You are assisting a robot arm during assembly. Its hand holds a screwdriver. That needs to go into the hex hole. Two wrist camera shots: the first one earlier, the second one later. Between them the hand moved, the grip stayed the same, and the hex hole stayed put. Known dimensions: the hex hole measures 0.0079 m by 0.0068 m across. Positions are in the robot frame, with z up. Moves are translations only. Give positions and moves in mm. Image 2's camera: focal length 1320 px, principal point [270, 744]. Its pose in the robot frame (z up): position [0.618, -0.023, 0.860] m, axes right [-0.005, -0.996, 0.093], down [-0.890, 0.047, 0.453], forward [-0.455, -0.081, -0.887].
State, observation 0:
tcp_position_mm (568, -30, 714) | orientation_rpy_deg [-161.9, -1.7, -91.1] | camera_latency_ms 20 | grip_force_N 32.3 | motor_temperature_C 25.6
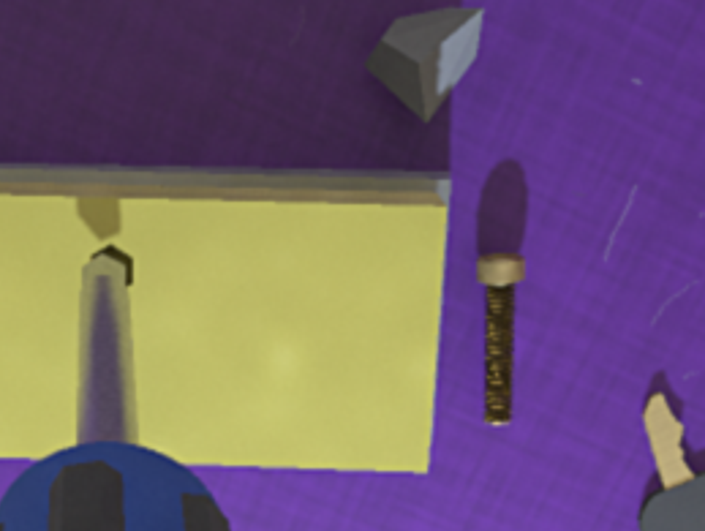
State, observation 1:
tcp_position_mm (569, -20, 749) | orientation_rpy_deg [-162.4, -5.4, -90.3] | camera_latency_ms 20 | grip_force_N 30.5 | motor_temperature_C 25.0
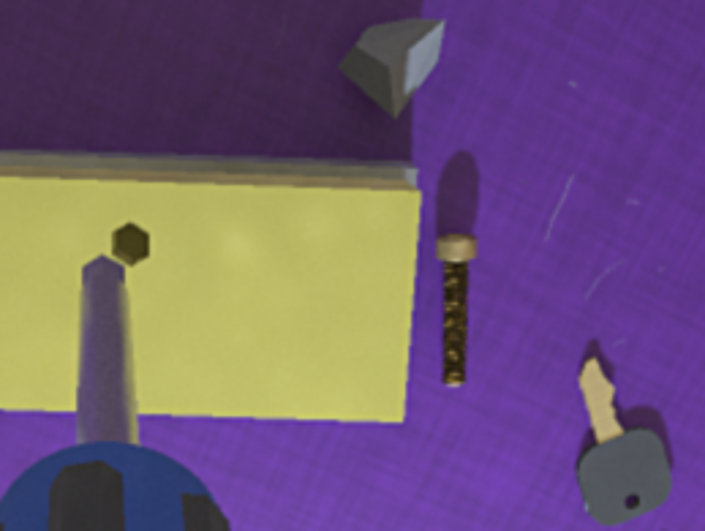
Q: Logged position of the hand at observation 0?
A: (568, -30, 714)
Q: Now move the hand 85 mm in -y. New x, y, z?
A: (569, -105, 749)
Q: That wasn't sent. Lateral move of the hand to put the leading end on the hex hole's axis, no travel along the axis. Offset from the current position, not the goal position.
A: (1, -1, 0)
